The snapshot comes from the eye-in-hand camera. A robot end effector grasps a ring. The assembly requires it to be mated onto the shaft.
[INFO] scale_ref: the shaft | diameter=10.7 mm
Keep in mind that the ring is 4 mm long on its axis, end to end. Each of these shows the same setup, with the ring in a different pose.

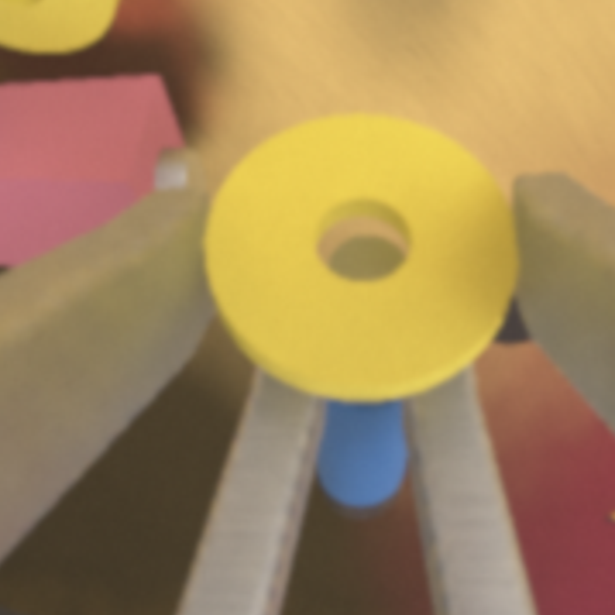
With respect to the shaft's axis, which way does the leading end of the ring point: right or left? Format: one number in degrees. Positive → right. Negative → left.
-1

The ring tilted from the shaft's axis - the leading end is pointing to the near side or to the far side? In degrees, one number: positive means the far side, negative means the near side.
-2

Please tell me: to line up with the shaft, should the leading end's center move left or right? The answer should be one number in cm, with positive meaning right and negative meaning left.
0.1

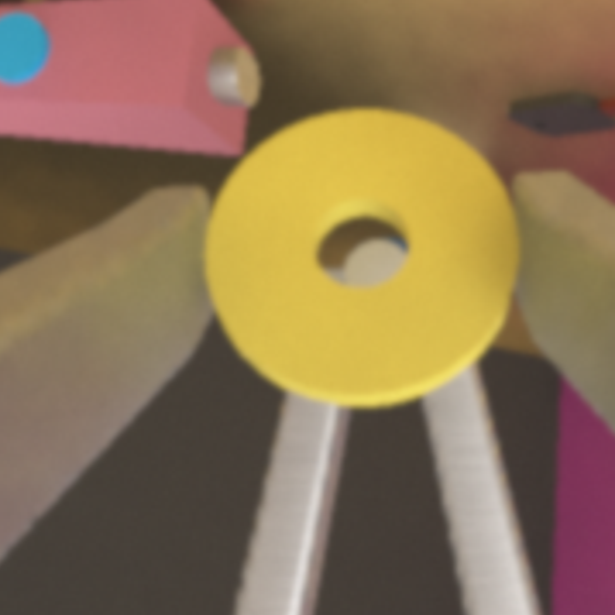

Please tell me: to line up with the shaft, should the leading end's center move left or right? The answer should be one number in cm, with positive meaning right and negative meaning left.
-0.1

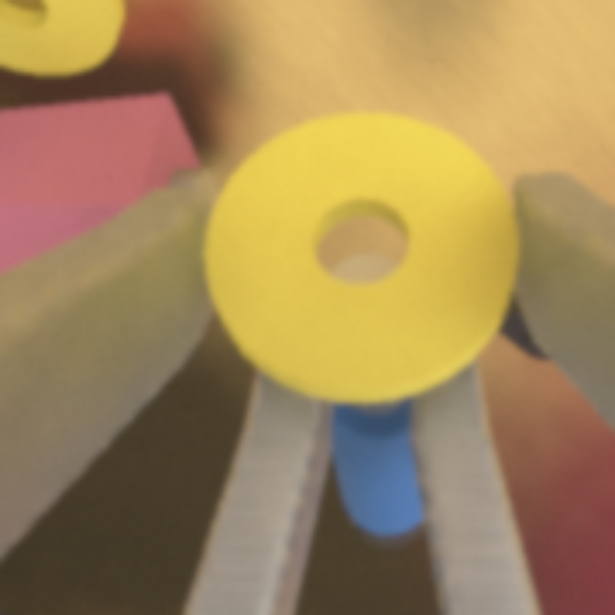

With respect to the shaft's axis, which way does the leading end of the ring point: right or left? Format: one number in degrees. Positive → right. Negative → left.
0

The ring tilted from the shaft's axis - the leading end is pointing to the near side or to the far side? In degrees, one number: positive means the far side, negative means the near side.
0

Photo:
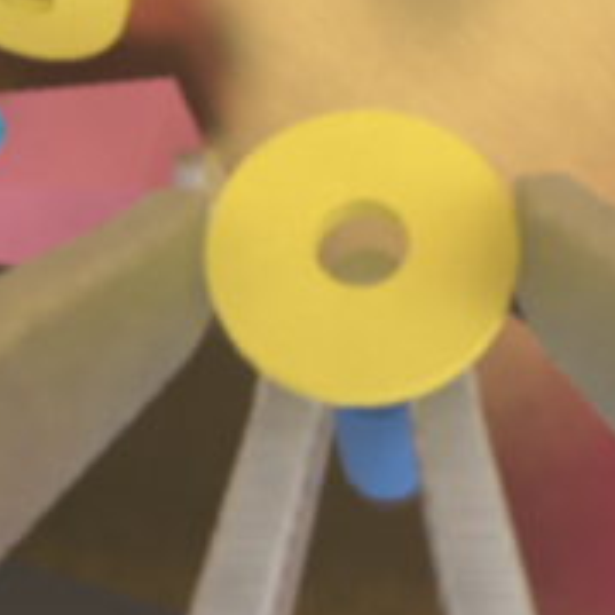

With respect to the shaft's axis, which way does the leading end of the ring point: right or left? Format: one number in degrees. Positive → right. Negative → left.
0

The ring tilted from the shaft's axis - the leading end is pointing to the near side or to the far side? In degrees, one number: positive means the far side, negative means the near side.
0

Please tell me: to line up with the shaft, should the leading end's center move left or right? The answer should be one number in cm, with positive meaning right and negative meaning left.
0.0

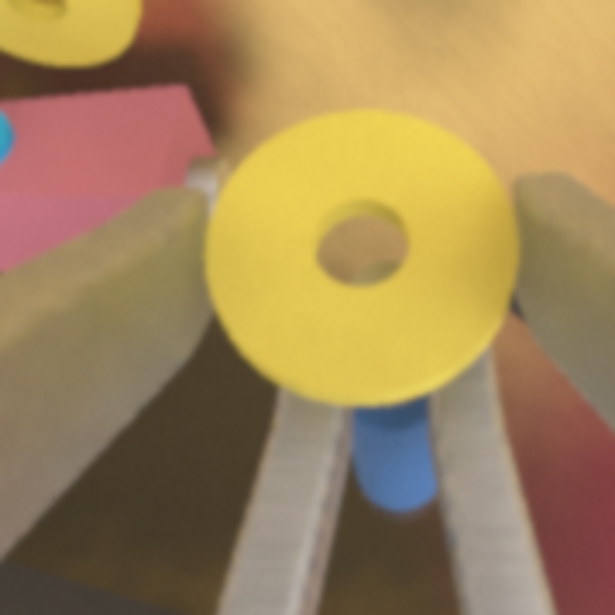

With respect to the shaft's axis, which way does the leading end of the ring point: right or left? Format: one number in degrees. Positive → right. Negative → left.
0

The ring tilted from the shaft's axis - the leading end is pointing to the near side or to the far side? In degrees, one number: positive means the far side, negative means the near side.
0

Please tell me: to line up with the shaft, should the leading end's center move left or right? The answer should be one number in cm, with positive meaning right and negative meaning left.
0.3

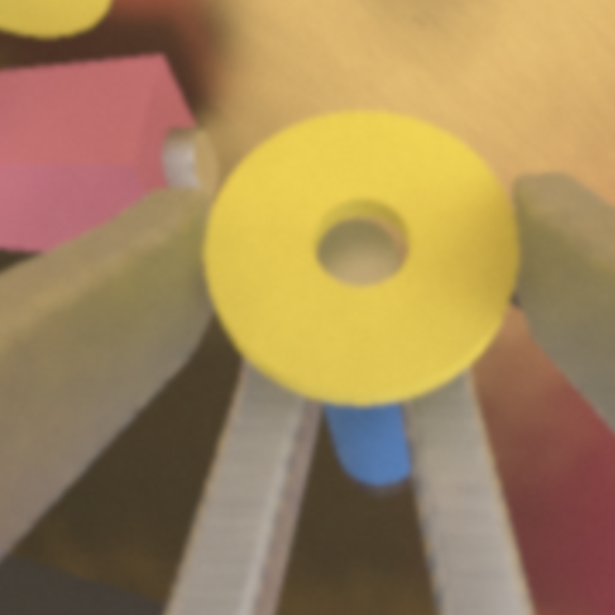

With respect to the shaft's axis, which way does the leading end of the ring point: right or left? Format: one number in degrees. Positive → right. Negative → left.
-2

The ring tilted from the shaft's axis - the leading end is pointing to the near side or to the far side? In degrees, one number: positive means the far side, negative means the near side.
-1

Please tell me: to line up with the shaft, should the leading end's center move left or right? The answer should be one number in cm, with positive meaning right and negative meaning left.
-0.1

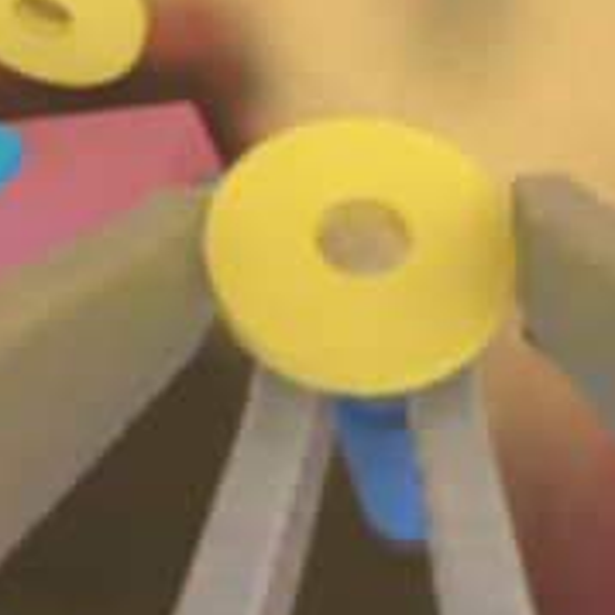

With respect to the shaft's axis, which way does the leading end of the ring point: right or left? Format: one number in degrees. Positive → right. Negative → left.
-11

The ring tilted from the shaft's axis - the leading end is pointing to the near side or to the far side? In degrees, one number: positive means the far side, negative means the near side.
-3

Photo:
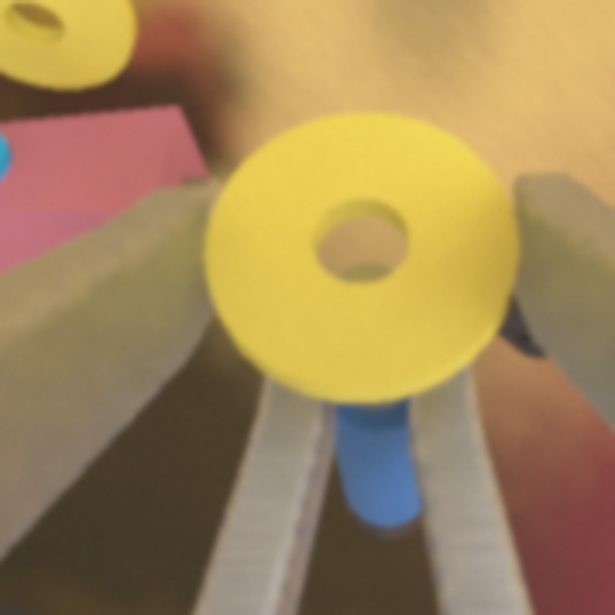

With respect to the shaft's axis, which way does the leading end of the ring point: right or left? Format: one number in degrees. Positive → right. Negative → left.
0

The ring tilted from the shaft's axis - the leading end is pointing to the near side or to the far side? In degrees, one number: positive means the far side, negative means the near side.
0
